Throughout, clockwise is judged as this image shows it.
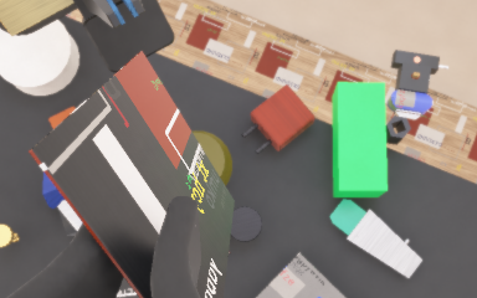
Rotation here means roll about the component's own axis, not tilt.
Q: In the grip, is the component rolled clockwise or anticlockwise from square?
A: anticlockwise
